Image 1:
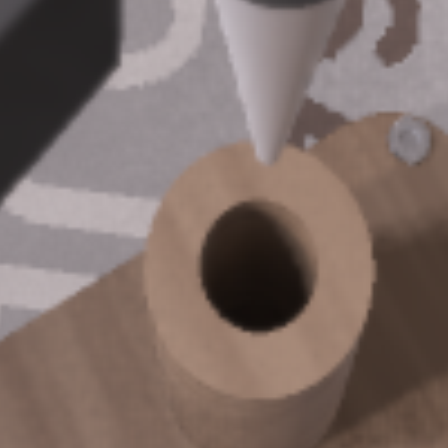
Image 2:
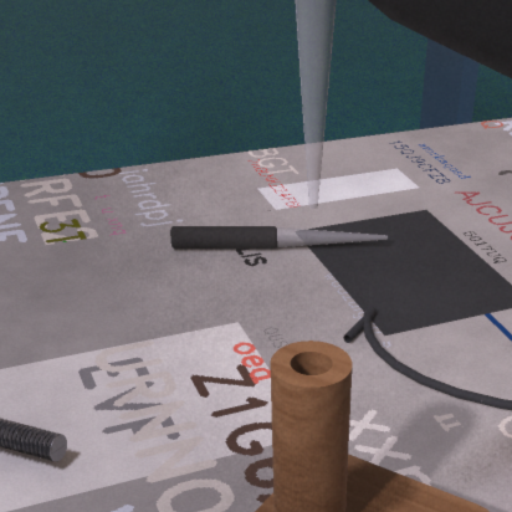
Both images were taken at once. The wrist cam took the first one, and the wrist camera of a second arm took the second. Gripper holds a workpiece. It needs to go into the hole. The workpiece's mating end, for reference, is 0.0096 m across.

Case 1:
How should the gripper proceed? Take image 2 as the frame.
It's lined up and straight, so push it straight in.
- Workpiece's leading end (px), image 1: [268, 151]
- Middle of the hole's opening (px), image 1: [258, 265]
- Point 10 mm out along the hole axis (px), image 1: [259, 243]
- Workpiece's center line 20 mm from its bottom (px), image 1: [273, 80]
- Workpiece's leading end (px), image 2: [313, 207]
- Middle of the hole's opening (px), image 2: [311, 363]
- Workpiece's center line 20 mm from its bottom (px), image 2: [314, 117]
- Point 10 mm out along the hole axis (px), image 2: [311, 329]
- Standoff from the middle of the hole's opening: 42.1 mm
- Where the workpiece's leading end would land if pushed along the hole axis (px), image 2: [311, 362]
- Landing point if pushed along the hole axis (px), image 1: [262, 261]

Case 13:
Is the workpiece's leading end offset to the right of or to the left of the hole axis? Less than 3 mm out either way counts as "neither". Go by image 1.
neither
